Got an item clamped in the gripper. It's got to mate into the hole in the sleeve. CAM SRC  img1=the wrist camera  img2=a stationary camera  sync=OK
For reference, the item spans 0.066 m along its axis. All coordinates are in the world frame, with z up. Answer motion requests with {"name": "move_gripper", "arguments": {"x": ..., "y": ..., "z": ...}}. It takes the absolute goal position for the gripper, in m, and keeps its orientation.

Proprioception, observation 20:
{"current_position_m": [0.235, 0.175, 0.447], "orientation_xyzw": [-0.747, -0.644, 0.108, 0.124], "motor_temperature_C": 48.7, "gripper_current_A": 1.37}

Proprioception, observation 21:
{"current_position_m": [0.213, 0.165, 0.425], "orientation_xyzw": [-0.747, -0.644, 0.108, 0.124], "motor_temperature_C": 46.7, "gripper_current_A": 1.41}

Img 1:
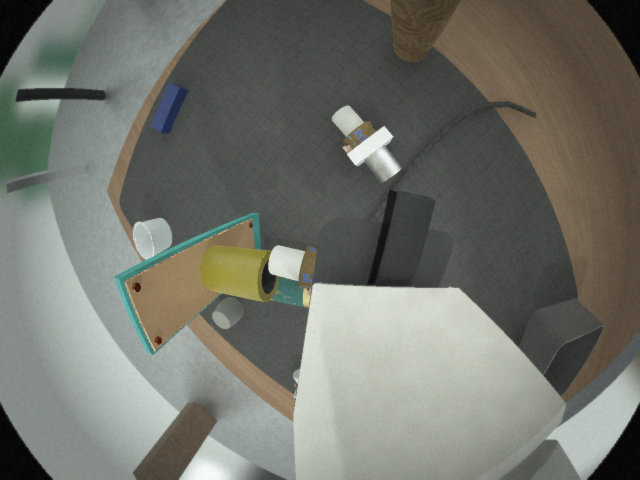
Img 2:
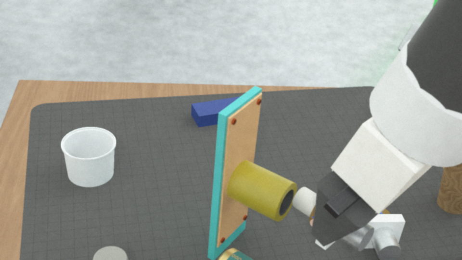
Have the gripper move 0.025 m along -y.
{"name": "move_gripper", "arguments": {"x": 0.213, "y": 0.140, "z": 0.425}}

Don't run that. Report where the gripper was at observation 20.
[0.235, 0.175, 0.447]
